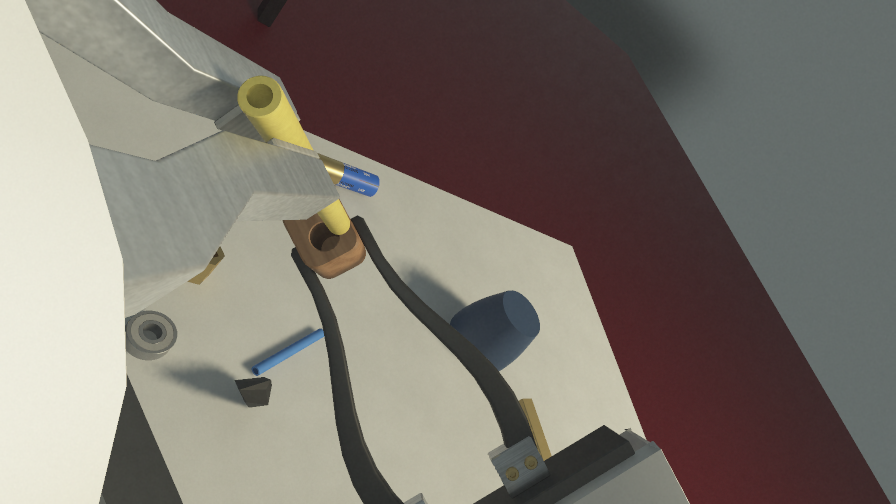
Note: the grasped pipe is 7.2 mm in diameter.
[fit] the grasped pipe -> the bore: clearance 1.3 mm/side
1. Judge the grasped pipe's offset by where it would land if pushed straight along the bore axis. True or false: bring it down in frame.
True
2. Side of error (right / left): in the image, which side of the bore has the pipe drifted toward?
Right
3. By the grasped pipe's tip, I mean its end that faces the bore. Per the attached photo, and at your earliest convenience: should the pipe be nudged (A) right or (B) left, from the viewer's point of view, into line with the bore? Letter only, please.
B
